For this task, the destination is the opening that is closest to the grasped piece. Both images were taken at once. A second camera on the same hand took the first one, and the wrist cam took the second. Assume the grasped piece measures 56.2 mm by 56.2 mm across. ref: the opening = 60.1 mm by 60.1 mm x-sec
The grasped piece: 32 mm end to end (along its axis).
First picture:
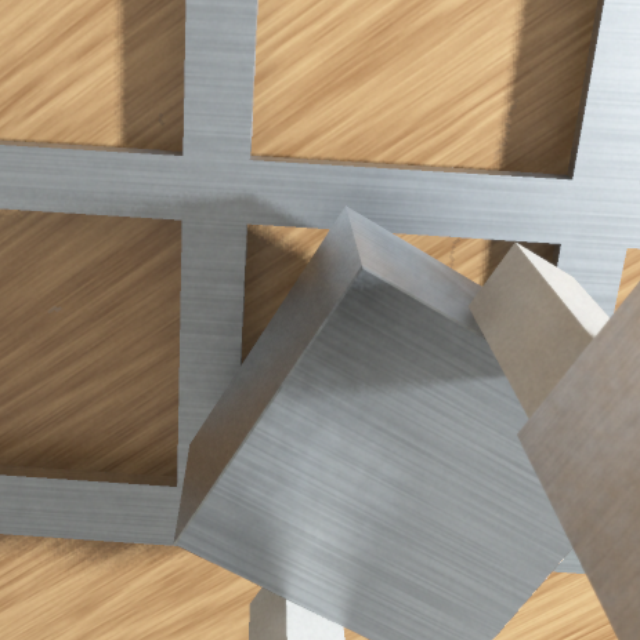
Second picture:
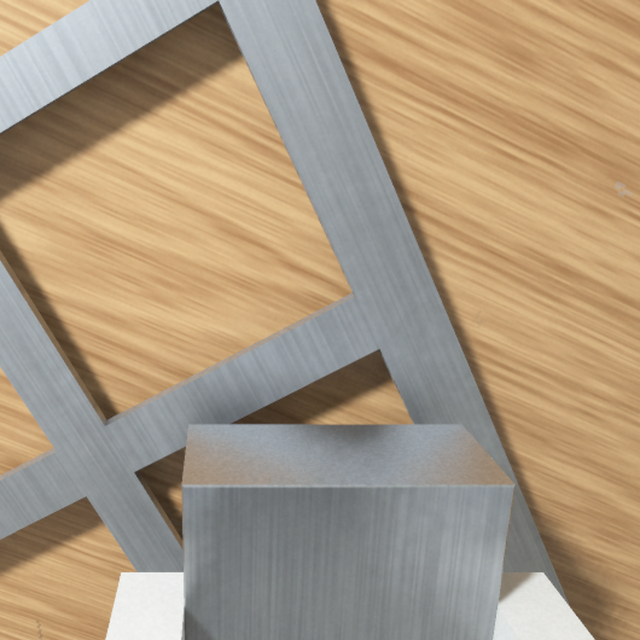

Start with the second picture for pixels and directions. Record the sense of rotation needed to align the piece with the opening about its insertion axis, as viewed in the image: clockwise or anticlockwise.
anticlockwise

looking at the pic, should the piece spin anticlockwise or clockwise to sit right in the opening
anticlockwise

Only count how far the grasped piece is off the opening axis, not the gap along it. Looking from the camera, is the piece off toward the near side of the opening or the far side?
Far side

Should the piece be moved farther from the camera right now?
No

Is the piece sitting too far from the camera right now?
Yes

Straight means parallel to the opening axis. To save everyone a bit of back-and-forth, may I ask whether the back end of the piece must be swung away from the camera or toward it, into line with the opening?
Away
